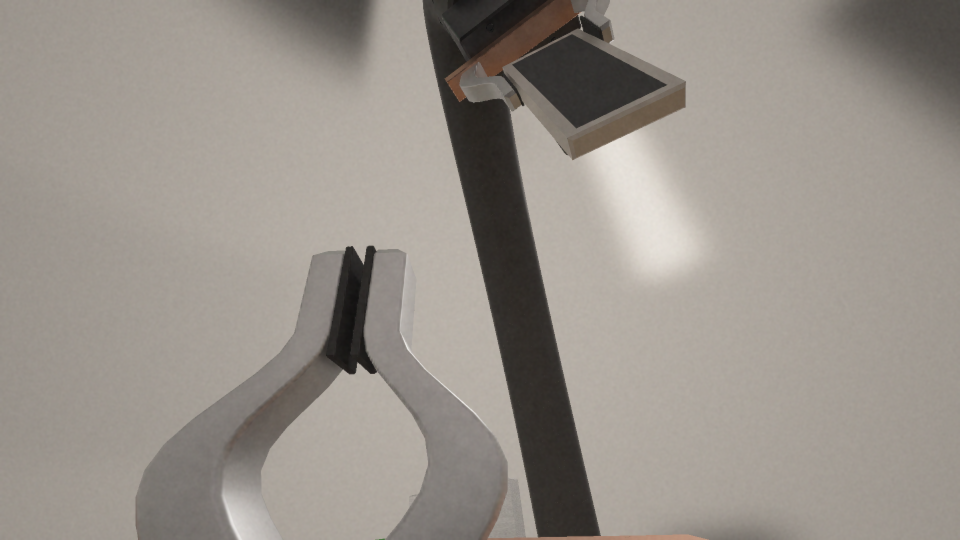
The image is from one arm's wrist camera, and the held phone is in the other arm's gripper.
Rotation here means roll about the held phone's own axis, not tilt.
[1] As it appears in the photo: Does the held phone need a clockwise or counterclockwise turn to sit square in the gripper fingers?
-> Counterclockwise
